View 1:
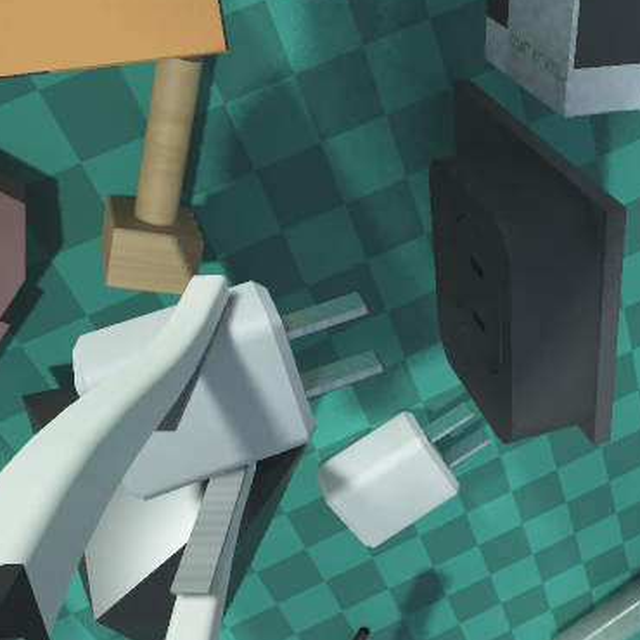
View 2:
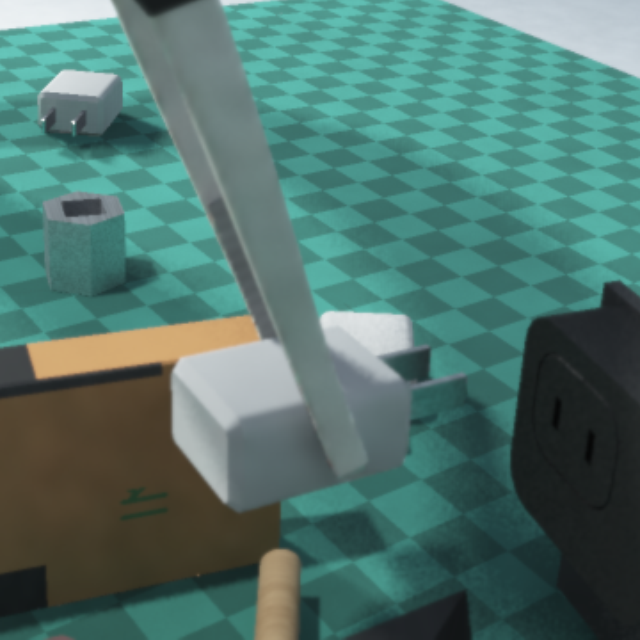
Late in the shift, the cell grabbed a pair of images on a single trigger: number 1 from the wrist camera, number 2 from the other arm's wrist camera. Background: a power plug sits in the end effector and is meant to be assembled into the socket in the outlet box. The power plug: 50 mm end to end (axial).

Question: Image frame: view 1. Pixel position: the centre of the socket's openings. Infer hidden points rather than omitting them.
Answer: [477, 295]
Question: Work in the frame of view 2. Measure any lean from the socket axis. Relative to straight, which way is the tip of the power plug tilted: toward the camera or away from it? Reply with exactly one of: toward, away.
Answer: away
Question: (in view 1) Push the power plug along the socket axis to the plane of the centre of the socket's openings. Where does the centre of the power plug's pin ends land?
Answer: [503, 300]
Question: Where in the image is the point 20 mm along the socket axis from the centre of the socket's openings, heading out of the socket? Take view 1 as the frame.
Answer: [386, 316]
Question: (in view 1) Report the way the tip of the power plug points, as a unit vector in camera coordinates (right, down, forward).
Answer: [0.92, -0.34, 0.20]
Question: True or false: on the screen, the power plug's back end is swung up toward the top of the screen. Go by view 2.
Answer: False
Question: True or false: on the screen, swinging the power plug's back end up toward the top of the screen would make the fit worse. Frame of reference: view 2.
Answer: False
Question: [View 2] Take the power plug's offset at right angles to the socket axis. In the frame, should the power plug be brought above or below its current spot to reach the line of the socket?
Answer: Below
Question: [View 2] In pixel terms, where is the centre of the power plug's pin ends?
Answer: [447, 374]
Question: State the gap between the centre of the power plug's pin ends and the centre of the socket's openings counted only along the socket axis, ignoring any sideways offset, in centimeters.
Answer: 2.65 cm
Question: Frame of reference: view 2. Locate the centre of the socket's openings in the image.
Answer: [573, 430]
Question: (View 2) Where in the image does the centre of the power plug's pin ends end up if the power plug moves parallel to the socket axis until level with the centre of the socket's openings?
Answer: [566, 353]
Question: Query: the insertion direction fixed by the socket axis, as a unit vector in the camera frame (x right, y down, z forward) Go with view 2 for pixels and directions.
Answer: [0.90, -0.10, 0.42]
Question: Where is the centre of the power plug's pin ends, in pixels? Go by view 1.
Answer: [372, 331]
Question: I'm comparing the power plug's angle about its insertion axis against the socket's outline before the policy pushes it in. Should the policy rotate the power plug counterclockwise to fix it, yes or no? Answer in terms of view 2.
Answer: No.
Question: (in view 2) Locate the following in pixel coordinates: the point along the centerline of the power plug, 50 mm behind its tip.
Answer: [200, 435]
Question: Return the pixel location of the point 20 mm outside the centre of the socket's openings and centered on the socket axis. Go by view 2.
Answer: [484, 448]
